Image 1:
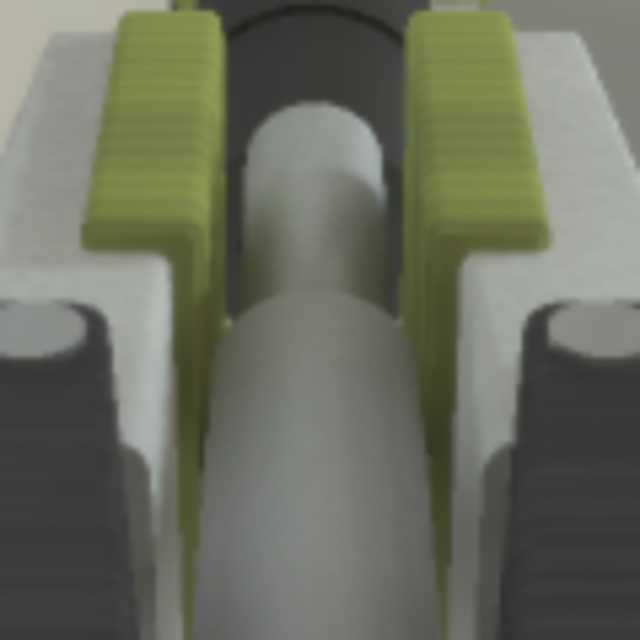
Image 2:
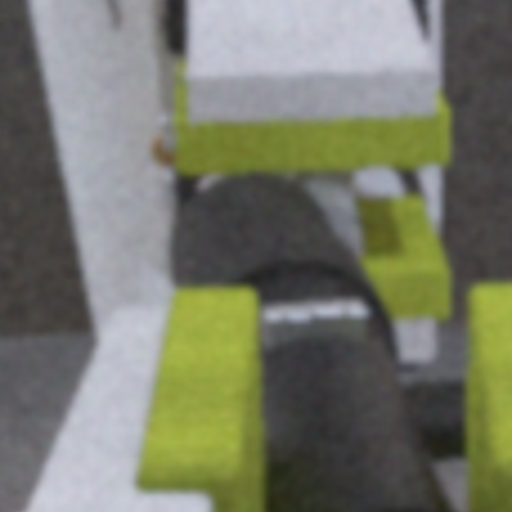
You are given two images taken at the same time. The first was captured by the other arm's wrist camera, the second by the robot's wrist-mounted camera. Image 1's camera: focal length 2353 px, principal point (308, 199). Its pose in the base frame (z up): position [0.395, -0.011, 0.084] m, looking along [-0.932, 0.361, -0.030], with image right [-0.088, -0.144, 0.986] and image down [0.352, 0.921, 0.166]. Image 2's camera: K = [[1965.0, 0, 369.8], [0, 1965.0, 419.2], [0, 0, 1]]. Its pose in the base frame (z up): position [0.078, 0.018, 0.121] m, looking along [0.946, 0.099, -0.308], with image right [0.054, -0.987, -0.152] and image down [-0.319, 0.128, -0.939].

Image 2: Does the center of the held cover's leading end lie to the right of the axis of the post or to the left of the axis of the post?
Left
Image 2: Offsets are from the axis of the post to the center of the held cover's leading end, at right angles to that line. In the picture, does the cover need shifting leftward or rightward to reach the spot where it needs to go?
It needs shifting rightward.
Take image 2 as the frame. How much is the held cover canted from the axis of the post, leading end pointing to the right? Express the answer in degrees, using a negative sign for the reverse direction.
-6
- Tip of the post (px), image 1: (314, 164)
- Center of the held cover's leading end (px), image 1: (311, 248)
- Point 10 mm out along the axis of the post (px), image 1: (313, 94)
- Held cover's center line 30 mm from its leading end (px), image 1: (313, 14)
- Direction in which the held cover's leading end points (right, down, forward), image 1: [-0.01, 0.56, -0.83]
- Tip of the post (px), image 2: (319, 244)
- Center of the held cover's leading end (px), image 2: (251, 252)
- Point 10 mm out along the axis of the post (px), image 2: (325, 279)
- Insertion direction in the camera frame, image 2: [-0.08, -0.40, 0.91]
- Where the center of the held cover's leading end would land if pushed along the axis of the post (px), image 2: (251, 248)
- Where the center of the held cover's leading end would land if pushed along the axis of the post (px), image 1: (311, 255)
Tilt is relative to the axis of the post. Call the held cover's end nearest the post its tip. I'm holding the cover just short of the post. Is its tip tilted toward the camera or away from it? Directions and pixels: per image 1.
Away from the camera.
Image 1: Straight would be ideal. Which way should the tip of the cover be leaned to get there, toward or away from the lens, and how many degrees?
Toward the lens, 6°
